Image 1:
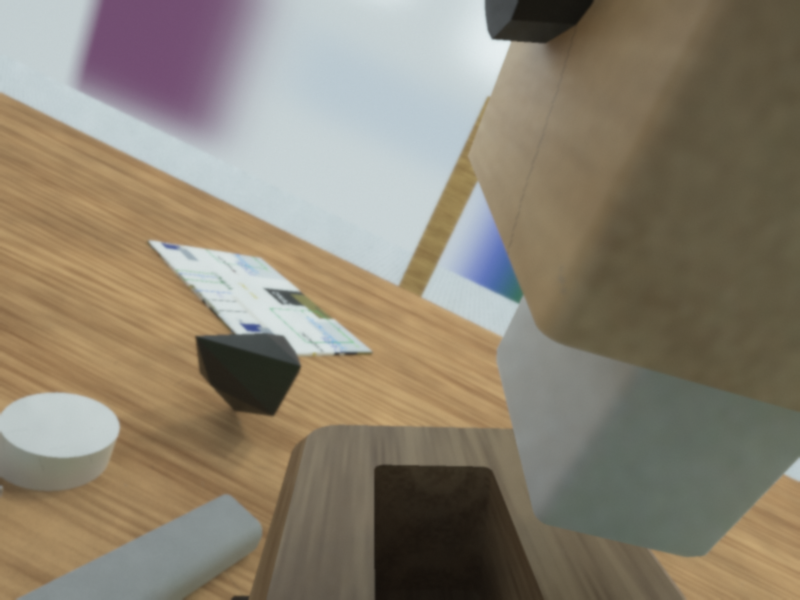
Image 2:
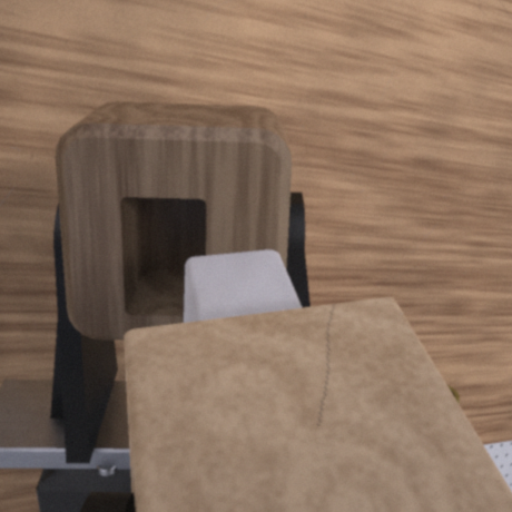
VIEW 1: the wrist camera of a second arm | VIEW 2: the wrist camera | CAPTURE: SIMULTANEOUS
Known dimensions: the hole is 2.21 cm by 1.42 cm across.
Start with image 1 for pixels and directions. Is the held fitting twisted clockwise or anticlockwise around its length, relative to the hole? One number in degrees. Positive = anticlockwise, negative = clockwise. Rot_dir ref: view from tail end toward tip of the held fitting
-1
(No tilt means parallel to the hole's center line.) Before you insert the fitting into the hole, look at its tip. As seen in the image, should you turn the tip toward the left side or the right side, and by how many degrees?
The right side, 18 degrees
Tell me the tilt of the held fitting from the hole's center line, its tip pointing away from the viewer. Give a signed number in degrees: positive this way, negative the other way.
11
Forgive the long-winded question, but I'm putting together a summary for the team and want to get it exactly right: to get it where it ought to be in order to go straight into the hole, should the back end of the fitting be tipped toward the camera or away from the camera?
Away
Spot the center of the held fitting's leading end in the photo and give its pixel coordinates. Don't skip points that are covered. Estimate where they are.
(578, 440)
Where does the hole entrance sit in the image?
(445, 526)
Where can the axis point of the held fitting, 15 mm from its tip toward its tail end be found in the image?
(667, 305)
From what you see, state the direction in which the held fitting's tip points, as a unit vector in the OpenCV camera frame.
[-0.30, 0.83, 0.47]
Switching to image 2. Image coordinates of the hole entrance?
(164, 258)
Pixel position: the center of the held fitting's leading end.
(227, 304)
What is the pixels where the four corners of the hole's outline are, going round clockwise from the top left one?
(119, 196), (206, 199), (205, 316), (124, 315)
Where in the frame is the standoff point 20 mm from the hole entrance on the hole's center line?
(144, 322)
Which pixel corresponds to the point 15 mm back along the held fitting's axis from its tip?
(250, 385)
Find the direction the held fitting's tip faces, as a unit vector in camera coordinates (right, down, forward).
[-0.25, -0.55, 0.79]
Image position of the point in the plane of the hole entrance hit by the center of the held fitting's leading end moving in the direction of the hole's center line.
(229, 272)
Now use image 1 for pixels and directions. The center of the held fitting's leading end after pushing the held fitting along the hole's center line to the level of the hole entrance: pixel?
(562, 542)
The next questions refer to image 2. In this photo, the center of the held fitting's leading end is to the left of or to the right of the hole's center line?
Right
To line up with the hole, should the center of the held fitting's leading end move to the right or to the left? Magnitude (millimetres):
11 mm left
